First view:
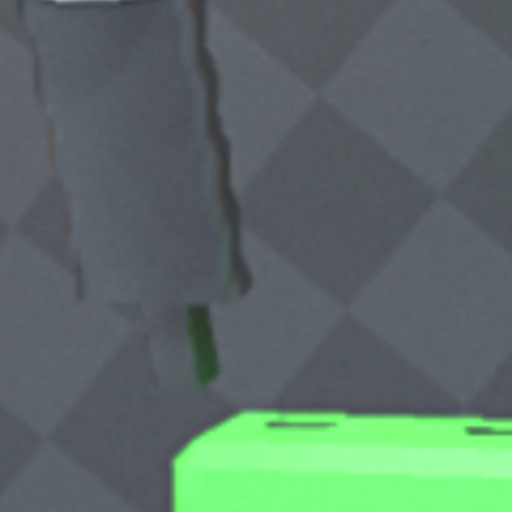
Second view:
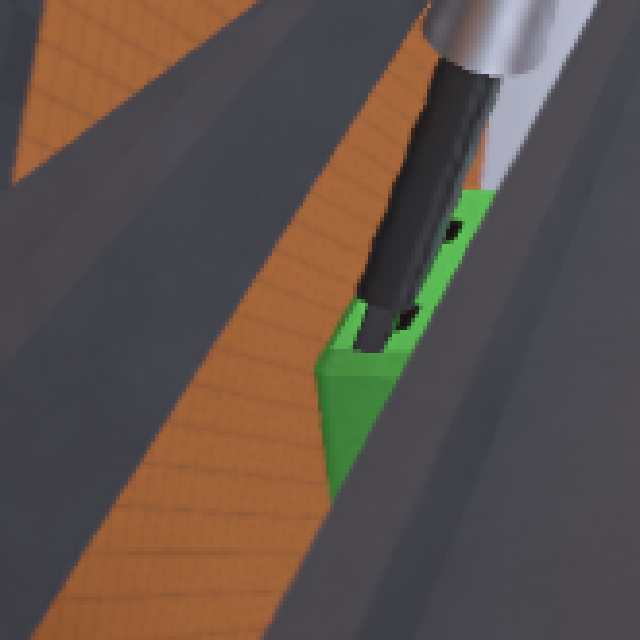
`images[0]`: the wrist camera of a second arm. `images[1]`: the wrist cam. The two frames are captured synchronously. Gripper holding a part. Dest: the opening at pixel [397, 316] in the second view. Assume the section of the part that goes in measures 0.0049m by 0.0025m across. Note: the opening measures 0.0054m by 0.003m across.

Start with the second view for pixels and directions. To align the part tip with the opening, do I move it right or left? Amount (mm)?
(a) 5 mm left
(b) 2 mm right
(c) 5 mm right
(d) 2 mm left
b
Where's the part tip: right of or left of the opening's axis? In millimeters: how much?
2 mm left
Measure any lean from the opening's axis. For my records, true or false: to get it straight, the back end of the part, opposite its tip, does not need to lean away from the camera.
False
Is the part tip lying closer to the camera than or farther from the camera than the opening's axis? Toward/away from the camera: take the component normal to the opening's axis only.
Closer
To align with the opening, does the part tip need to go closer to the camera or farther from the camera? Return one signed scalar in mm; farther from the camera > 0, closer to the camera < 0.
8
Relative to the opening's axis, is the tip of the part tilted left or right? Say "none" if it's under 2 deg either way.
Left
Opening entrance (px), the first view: (298, 425)
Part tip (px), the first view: (183, 381)
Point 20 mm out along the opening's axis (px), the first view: (292, 149)
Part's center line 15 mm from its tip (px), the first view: (148, 193)
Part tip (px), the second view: (373, 338)
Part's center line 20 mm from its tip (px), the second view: (443, 148)
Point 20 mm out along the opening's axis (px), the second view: (378, 115)
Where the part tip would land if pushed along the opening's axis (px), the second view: (376, 369)
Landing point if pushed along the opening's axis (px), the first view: (184, 423)
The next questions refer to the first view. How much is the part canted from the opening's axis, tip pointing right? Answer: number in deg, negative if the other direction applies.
7
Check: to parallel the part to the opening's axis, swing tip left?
Yes
